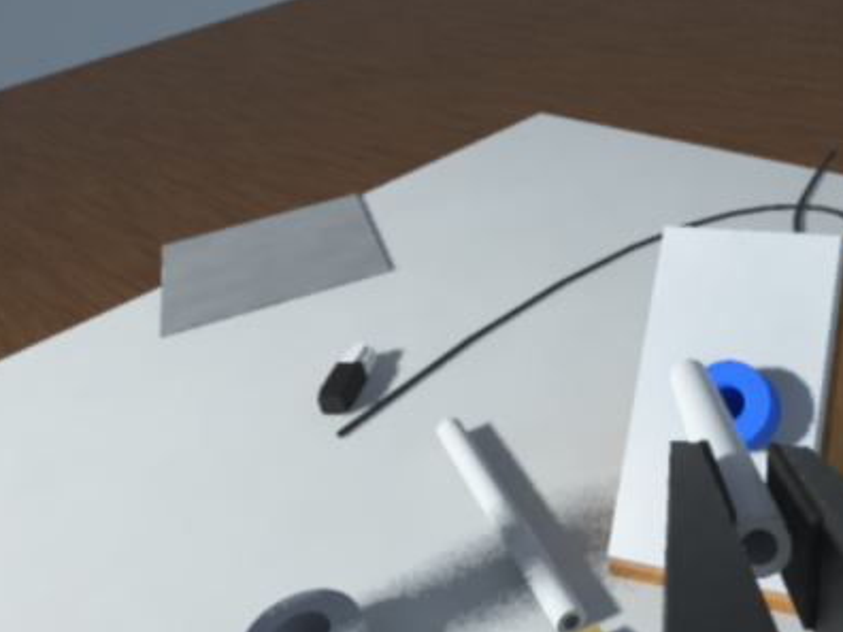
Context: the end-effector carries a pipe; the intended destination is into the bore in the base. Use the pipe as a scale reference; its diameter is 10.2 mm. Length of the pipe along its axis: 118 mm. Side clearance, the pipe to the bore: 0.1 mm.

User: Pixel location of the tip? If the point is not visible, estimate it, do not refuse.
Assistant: (689, 377)
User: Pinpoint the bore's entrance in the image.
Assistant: (727, 402)
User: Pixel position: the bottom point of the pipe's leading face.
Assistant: (689, 396)
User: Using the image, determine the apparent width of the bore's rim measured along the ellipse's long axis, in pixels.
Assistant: 35 px
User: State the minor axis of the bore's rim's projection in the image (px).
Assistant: 34 px
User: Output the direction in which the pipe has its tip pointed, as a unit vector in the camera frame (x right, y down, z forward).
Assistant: [0.03, -0.11, 0.99]
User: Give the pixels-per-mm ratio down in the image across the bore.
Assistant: 3.3
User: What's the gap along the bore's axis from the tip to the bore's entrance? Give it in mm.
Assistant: 38 mm
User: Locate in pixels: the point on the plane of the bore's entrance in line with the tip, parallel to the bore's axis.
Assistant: (727, 402)
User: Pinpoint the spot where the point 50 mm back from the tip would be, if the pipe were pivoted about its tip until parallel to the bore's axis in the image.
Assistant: (623, 334)
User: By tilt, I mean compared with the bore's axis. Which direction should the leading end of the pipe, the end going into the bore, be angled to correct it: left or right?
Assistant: right
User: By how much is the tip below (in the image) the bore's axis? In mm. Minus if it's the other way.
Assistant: 0
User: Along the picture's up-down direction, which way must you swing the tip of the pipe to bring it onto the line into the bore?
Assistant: Downward
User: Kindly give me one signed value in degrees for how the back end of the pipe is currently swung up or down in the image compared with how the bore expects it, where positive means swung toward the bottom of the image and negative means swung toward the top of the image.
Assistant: +24°
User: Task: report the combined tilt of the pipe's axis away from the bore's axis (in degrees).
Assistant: 32°
